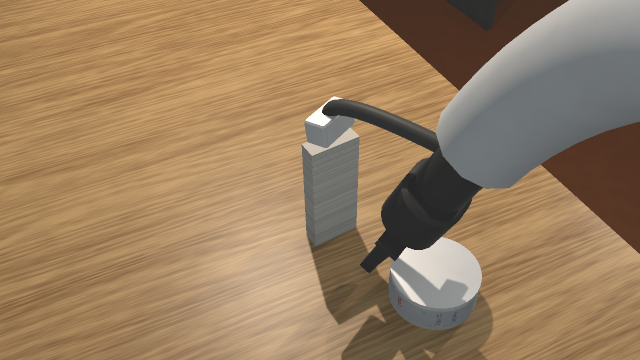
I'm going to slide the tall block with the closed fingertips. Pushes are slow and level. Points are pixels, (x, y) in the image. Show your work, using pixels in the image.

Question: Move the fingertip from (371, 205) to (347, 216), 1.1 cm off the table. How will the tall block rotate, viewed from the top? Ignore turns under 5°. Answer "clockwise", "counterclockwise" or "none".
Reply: Center of mass: (331, 189)
Looking along the push, its line passes 0.1 cm right of the center of mass.
That leaves almost no lever to turn it.
Answer: none
